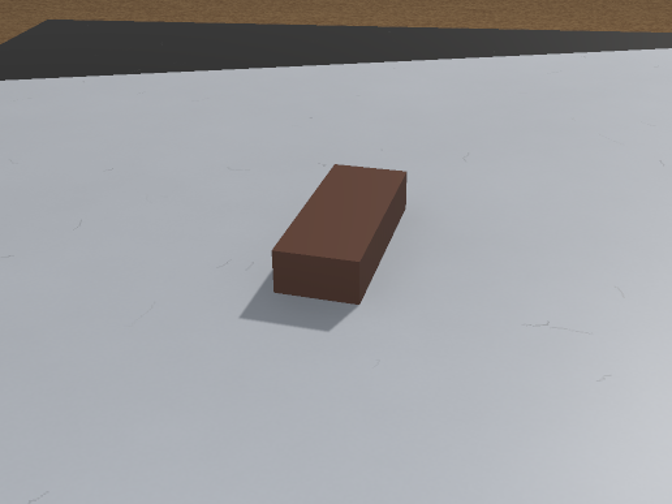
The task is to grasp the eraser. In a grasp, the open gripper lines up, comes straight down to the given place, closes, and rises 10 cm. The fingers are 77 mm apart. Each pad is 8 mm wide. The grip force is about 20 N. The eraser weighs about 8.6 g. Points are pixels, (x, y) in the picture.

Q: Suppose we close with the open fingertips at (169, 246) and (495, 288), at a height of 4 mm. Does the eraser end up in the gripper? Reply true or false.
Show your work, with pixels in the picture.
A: Way in: clear.
The fingers overlap it by 7 mm from their tips.
Width at the pads: 19 mm
Once gripped, the pads press on it head-on.
Weight: about 8.6 g
Center of mass: (345, 227), 17 mm horizontally from the middle of where it's gripped
The pads can hold that.
Answer: true
